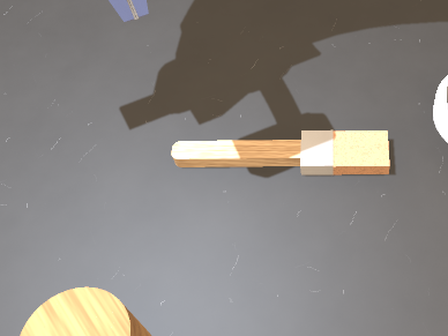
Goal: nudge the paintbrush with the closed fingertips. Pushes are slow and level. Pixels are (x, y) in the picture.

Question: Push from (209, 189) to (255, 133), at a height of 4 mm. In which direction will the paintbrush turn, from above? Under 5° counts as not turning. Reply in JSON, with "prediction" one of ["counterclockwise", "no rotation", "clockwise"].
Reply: {"prediction": "clockwise"}
